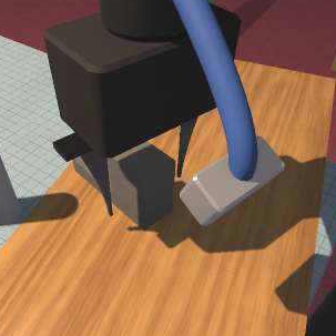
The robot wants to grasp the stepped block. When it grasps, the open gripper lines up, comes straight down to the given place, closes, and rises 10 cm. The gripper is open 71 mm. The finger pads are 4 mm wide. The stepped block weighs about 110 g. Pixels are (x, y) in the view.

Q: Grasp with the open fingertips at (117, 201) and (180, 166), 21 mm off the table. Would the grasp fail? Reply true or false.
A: false
